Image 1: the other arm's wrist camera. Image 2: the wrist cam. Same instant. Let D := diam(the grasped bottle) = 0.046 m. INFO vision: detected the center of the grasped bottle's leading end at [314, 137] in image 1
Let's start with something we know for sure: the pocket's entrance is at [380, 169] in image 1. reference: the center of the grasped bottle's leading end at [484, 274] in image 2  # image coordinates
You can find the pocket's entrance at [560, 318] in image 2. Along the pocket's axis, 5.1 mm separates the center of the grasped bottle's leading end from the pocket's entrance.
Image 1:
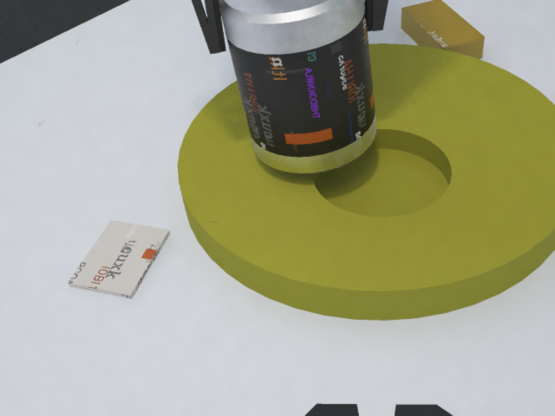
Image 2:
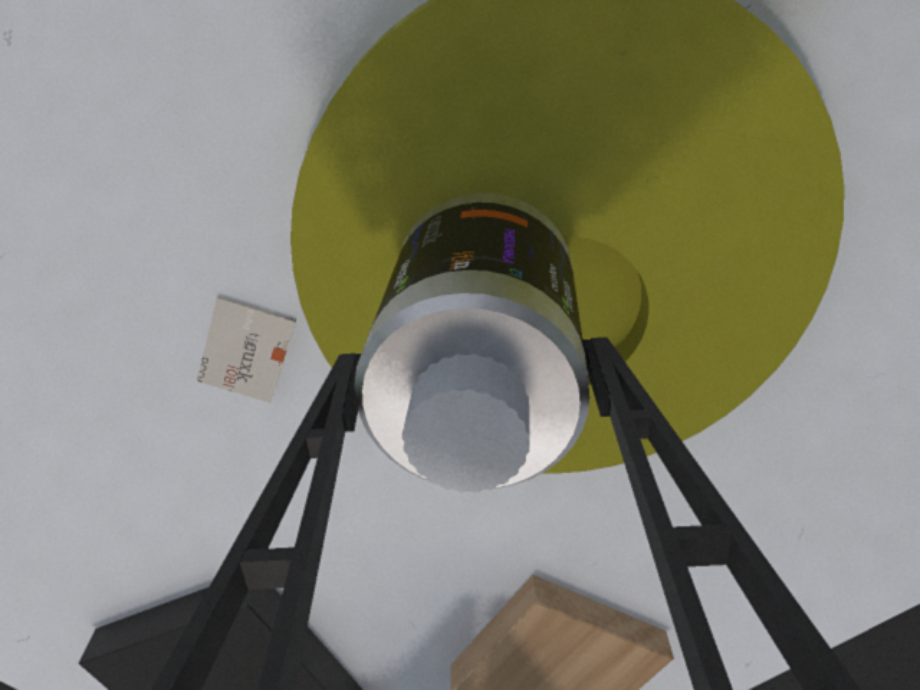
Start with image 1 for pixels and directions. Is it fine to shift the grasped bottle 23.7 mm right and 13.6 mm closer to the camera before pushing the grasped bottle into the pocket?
Not yet. Tilt the grasped bottle's rear end 5° right, pivoting on its leading end. Then make that move, and push it straight in.
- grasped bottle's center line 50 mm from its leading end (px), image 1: [293, 14]
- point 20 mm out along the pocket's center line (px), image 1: [381, 124]
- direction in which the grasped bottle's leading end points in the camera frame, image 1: [0.17, 0.74, 0.65]
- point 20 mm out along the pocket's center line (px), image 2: [570, 355]
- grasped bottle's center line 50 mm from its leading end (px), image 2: [473, 374]
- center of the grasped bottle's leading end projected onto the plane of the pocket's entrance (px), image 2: [484, 266]
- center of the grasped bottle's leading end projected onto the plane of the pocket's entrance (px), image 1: [315, 148]
